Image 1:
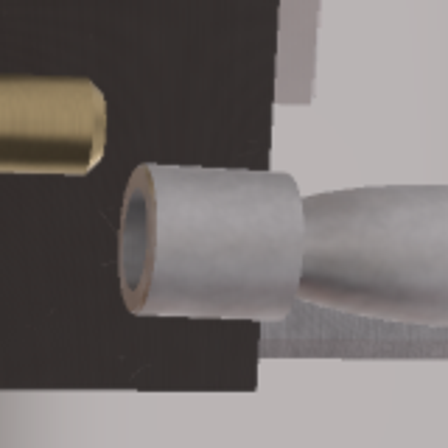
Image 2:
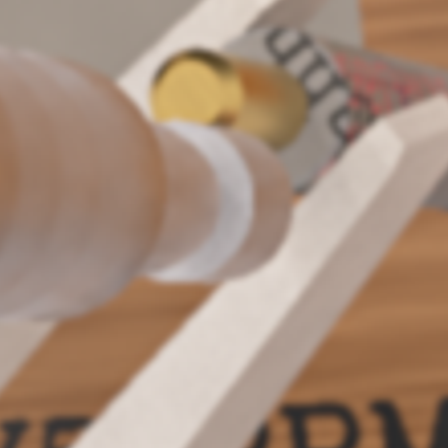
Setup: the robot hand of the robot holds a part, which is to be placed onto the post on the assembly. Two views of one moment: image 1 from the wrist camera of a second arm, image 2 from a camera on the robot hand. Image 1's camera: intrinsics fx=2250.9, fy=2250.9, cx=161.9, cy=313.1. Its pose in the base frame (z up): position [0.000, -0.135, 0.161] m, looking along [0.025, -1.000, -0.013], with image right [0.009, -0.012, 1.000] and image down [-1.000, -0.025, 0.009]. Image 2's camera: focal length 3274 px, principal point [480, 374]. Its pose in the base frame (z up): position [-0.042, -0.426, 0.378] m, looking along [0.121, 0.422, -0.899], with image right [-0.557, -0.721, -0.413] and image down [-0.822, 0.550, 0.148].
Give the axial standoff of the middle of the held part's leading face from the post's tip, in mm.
2.5 mm

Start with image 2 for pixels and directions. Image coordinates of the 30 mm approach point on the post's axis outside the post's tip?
[47, 70]

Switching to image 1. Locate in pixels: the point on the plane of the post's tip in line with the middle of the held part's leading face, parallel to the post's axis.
[103, 238]

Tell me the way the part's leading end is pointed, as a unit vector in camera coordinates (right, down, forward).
[-0.97, -0.04, -0.24]

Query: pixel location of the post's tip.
[99, 126]

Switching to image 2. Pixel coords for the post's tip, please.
[190, 95]

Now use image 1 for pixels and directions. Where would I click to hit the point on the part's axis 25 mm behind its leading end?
[434, 254]

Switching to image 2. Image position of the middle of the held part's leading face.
[220, 205]

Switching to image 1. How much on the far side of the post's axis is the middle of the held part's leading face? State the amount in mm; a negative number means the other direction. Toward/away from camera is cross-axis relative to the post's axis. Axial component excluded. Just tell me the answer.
-3.0

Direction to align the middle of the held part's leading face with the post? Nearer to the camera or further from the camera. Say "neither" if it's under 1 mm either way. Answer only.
Further

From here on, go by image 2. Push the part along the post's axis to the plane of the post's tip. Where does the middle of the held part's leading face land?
[231, 206]

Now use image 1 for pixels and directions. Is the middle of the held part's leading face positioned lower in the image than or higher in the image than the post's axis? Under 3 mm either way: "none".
Lower

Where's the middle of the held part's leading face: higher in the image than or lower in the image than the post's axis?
Lower

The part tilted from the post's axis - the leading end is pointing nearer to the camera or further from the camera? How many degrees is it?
Nearer, 2 deg

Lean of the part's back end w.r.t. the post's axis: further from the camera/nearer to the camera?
Further

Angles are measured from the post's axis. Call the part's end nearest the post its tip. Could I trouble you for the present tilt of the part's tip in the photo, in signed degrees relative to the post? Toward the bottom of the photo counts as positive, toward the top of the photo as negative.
-2°

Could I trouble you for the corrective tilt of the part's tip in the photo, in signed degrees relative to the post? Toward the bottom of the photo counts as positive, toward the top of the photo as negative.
+2°

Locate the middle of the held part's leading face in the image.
[134, 239]
